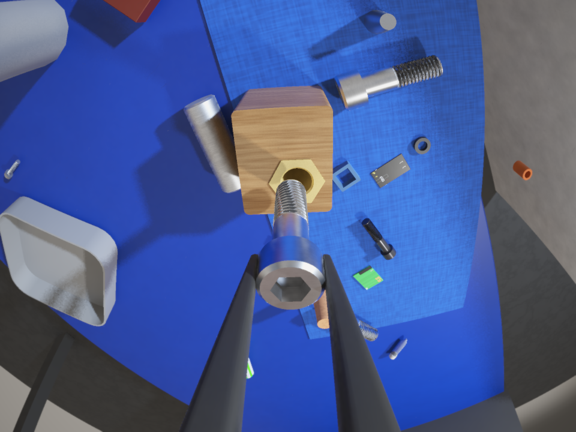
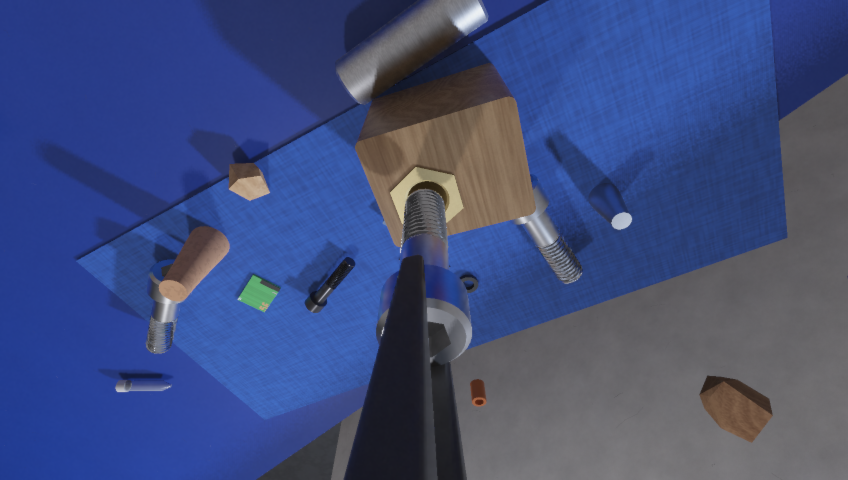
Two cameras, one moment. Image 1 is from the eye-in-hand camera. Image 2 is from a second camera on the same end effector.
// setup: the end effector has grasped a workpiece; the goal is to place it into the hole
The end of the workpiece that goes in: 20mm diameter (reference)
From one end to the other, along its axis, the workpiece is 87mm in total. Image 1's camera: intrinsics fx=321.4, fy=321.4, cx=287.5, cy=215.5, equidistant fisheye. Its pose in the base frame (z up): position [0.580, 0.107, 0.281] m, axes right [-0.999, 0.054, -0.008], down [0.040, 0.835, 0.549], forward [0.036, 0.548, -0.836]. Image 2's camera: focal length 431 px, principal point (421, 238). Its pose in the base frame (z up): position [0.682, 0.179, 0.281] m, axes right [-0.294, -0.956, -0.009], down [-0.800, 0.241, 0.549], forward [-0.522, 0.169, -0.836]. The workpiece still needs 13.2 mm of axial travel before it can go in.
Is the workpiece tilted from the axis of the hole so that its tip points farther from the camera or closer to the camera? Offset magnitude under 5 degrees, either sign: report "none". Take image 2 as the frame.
none
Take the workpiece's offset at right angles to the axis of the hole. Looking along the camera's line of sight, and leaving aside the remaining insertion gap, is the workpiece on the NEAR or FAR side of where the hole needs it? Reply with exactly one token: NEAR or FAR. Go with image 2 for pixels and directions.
NEAR
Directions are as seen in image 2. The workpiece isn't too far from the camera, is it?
No, it isn't.
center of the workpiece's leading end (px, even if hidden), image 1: (290, 192)
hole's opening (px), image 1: (297, 182)
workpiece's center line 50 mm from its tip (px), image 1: (290, 238)
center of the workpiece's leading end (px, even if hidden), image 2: (424, 205)
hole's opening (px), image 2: (427, 200)
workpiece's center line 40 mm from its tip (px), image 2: (424, 253)
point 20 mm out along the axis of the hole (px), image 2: (427, 220)
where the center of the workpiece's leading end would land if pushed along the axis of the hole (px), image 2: (424, 193)
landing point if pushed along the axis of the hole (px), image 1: (290, 182)
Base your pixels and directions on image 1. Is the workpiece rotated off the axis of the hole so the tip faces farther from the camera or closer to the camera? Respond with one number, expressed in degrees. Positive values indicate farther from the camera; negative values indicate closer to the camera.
0.0
